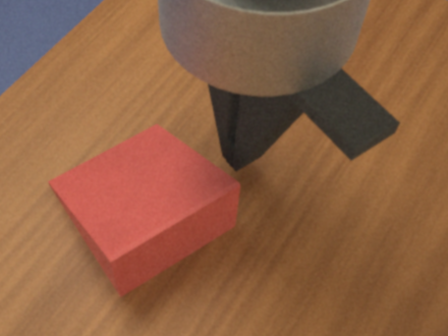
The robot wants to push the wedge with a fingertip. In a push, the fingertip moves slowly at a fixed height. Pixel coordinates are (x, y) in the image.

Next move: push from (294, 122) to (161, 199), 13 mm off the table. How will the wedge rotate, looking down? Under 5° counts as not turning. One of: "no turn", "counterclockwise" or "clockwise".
no turn
